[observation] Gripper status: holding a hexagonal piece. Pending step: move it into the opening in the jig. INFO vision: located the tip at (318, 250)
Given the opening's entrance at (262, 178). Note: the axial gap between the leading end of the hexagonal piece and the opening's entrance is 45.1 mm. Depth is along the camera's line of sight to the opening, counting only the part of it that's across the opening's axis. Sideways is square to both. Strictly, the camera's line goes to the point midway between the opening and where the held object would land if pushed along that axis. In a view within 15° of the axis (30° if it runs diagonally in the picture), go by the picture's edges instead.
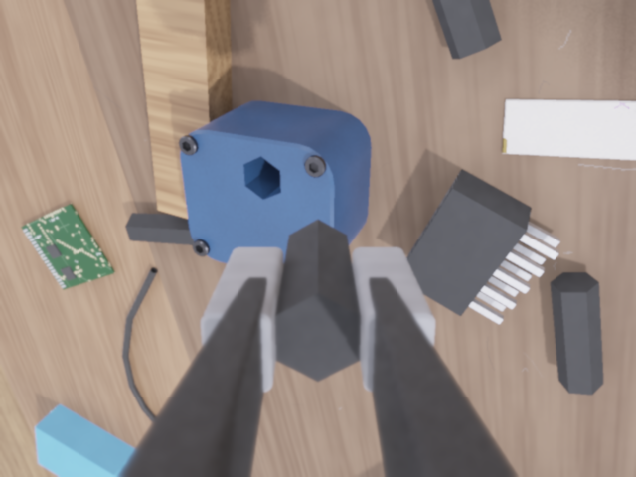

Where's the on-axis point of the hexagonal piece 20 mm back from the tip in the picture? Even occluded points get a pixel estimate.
(318, 284)
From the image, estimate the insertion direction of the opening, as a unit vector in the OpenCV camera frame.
[0.39, -0.46, 0.80]
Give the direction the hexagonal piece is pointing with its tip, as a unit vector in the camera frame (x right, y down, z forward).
[0.00, -0.29, 0.96]
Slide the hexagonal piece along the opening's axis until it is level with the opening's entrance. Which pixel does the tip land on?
(379, 176)
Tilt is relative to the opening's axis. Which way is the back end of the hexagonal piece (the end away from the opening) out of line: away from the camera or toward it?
Toward it
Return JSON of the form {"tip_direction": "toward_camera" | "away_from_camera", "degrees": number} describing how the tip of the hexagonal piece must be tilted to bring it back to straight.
{"tip_direction": "toward_camera", "degrees": 25}
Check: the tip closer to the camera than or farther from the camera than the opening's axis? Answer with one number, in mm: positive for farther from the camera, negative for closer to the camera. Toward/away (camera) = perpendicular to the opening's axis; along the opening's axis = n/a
-31
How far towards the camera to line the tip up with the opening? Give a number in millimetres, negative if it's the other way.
-31
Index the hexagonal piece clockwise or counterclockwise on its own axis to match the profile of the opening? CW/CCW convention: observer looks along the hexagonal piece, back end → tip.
clockwise
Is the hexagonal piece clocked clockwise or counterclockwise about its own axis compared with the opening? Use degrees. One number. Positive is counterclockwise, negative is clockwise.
3
